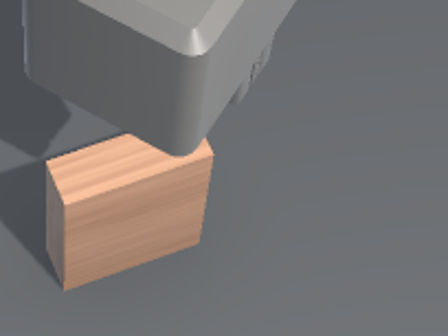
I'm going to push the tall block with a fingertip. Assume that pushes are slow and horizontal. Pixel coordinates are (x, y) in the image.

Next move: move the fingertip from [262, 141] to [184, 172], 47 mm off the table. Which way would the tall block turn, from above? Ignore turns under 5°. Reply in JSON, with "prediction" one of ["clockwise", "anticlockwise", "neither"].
{"prediction": "neither"}
